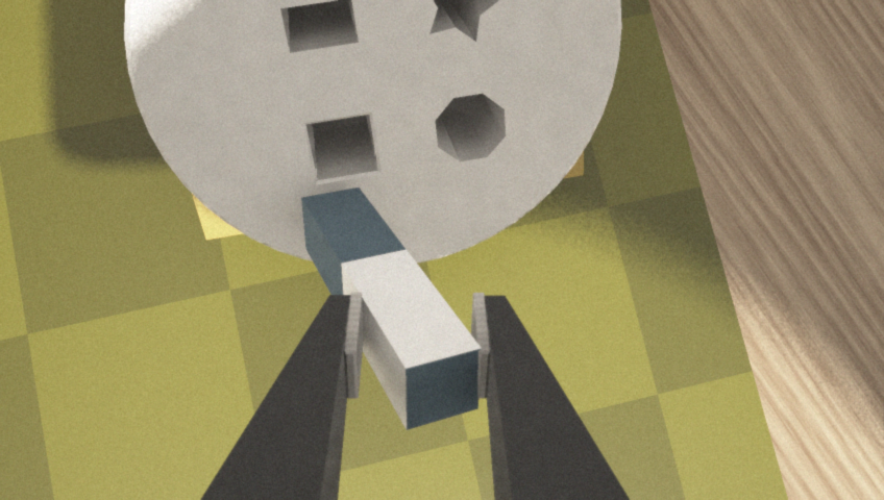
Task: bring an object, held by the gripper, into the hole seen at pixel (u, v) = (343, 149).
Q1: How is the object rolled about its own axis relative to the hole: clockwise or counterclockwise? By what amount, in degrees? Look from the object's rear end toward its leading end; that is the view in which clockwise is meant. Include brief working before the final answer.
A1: Across its leading end, its midline runs from (303, 223) to (359, 212)
Matched to the hole, that would run from (303, 226) to (359, 209)
So it's rolled about 7° clockwise
=> Clockwise, 7°
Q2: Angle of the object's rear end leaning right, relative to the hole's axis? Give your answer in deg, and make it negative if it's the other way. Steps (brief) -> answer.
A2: Leading end at (332, 218)
50 mm back along its center line: (406, 332)
If it were straight, that would be at (346, 347)
The difference has a component of 61.8 px right
At about 5.14 px/mm, that's 61.8 / 5.14 = 12.0 mm
Its rear end leans asin(12.0 / 50) = 14° that way, so its leading end points left
=> 14
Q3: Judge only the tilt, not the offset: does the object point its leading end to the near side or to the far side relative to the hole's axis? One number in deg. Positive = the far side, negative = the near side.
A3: 1
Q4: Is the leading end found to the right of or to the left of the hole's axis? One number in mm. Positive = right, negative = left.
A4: -4.8
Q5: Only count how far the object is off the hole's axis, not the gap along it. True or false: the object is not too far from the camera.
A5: False
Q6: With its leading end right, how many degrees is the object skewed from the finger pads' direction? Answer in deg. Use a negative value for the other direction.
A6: -22
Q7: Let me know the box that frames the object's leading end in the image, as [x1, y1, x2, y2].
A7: [301, 186, 361, 248]
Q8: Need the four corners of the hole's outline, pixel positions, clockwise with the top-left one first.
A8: (305, 125), (369, 115), (378, 171), (317, 181)
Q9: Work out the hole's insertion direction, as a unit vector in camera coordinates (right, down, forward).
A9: [-0.17, -0.54, 0.83]
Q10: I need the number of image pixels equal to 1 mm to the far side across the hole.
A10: 3.8
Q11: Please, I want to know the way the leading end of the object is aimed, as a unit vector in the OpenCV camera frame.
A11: [-0.40, -0.48, 0.78]
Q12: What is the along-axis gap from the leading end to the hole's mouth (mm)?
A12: 4.0 mm
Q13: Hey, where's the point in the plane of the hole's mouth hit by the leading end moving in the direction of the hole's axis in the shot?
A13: (331, 209)
